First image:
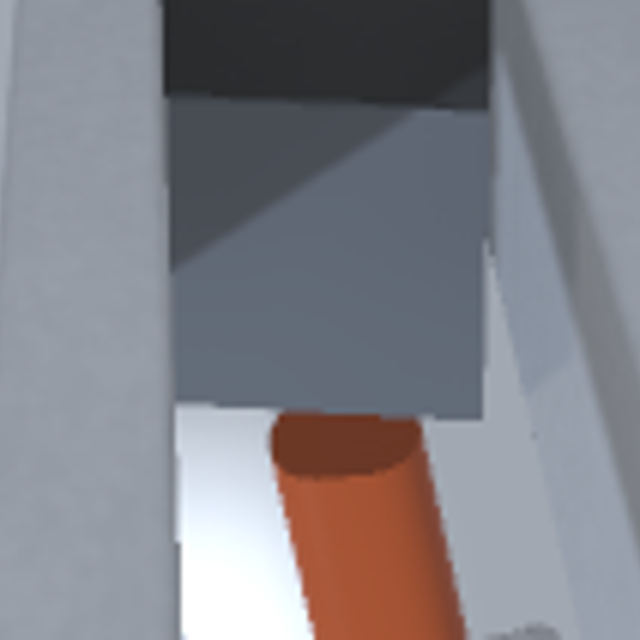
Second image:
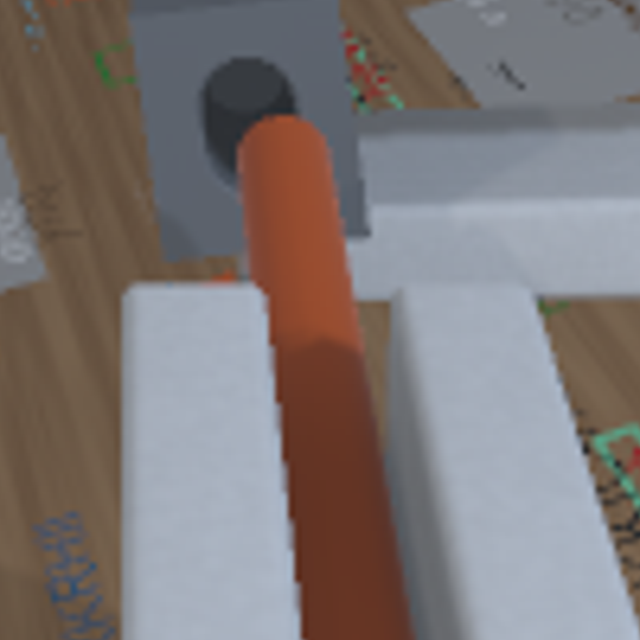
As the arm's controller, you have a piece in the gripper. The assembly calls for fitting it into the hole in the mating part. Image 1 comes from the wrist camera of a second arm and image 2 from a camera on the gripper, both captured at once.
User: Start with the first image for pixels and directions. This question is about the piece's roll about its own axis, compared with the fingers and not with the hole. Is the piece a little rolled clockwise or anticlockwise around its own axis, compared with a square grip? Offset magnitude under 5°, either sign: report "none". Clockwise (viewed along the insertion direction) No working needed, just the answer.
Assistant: Anticlockwise
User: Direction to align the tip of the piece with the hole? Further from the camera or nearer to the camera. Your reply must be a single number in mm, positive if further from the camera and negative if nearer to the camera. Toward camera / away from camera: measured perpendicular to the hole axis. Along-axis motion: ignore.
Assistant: 1.5
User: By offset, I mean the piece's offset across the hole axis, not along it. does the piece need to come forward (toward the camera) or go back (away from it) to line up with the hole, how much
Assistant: back, 1.5 mm
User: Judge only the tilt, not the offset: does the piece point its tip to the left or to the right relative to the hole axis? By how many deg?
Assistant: 12° left
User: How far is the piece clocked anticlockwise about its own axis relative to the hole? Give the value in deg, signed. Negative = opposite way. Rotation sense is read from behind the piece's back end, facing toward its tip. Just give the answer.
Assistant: 0
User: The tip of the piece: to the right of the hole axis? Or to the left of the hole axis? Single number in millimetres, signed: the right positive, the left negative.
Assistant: 1.2
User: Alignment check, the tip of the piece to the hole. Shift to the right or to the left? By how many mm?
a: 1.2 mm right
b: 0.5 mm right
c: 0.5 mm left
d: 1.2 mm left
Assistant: d
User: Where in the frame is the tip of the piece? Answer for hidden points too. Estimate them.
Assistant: (344, 433)
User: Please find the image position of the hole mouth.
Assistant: (318, 313)
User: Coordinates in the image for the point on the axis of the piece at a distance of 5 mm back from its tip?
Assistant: (365, 525)
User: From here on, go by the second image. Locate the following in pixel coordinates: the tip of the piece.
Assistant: (286, 176)
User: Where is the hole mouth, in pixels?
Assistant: (250, 127)
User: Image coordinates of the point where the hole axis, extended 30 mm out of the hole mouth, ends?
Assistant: (277, 377)
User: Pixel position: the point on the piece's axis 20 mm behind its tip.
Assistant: (321, 431)
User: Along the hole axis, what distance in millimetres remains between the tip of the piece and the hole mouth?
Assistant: 4.8 mm
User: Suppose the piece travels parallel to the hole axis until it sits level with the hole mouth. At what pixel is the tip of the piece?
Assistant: (281, 145)
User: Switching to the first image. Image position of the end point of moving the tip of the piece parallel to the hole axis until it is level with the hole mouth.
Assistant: (344, 340)
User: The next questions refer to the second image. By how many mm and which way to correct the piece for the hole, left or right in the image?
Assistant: 1.6 mm left
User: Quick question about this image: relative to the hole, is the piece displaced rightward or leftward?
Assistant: It's displaced rightward.
